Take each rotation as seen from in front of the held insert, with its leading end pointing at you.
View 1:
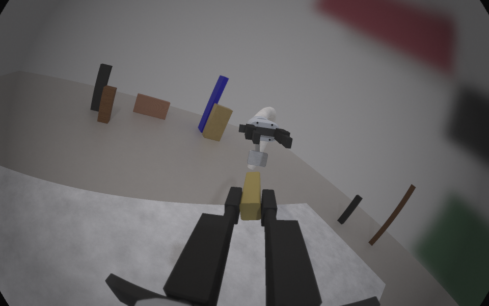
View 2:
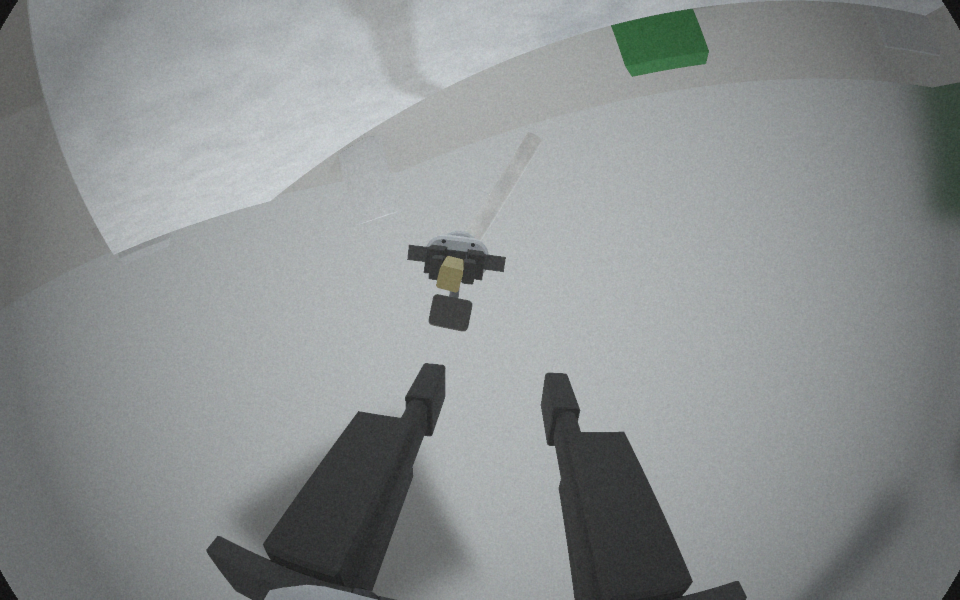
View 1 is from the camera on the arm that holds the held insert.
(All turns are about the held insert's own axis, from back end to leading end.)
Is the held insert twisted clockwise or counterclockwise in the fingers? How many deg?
Clockwise, 7°
